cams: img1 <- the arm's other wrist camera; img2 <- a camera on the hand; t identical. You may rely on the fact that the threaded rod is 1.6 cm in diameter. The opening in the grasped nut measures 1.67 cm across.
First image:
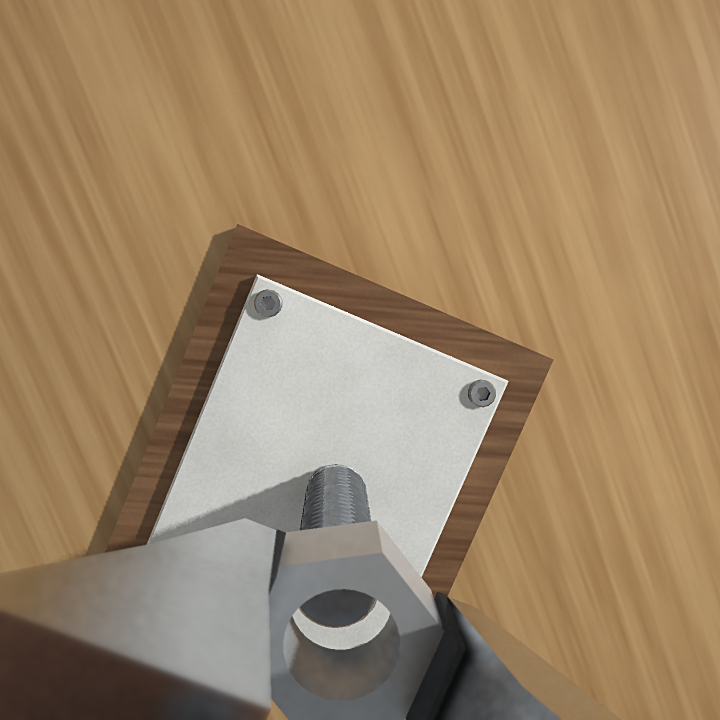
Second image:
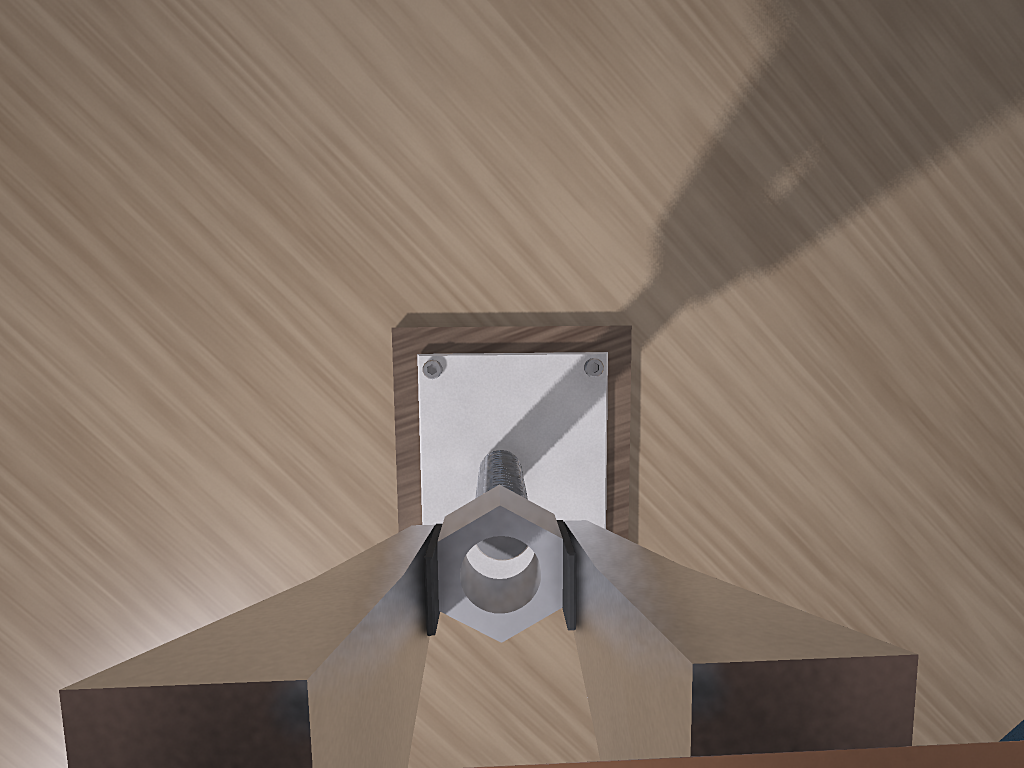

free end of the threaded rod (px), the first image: (336, 586)
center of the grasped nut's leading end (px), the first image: (341, 600)
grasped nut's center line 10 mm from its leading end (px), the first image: (341, 632)
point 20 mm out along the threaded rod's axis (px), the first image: (335, 649)
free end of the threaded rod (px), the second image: (502, 531)
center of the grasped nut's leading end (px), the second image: (500, 545)
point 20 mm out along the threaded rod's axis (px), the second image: (504, 573)
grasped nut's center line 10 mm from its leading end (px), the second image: (500, 566)
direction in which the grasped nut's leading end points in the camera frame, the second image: [-0.04, -0.09, 1.00]
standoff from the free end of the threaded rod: 0.0059 m
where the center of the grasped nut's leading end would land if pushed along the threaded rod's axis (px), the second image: (499, 534)
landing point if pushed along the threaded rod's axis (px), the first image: (341, 585)

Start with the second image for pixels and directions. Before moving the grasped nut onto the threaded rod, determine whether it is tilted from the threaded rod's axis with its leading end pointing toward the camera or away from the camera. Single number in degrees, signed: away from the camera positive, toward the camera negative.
0.0

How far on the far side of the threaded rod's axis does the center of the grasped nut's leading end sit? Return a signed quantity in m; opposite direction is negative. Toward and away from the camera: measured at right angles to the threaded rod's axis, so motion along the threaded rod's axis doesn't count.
0.0006

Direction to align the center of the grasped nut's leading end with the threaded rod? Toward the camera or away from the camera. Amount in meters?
toward, 0.0006 m

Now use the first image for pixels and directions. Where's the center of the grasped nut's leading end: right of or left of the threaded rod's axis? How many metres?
right, 0.0009 m

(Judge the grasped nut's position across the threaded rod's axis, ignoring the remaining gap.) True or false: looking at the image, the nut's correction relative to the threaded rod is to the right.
False
